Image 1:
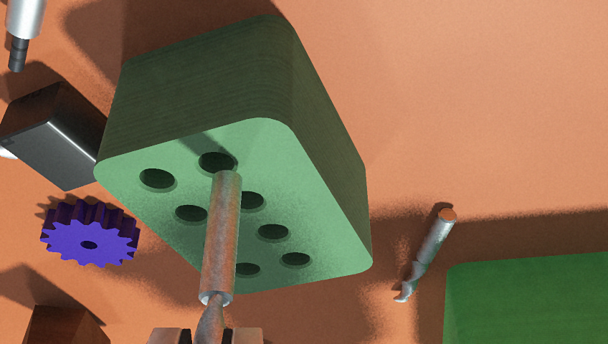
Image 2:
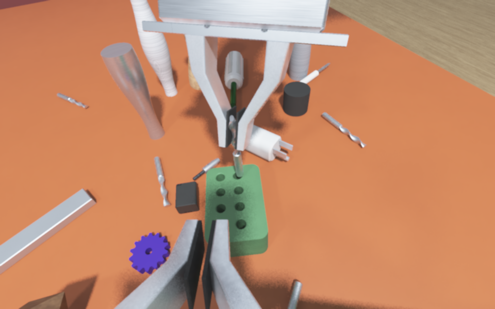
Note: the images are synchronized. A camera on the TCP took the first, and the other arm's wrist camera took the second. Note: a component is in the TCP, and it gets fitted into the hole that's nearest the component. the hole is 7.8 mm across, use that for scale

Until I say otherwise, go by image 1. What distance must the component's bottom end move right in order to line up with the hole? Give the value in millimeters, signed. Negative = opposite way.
-2.7
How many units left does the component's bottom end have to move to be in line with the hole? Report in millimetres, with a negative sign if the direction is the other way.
2.7
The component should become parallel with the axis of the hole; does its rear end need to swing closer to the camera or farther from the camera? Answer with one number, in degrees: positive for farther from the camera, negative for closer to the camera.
0
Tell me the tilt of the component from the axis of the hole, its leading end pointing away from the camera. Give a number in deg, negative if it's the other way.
0
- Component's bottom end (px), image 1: (227, 176)
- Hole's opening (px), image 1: (216, 165)
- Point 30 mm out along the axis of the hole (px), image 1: (201, 294)
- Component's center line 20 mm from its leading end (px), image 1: (219, 260)
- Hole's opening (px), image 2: (237, 175)
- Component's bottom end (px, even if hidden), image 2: (240, 174)
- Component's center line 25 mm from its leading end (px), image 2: (237, 155)
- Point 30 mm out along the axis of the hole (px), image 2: (233, 152)
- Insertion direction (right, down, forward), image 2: [0.06, 0.64, 0.76]
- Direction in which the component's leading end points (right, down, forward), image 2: [0.06, 0.64, 0.76]
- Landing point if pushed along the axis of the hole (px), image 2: (240, 176)
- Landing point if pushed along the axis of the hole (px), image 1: (228, 166)
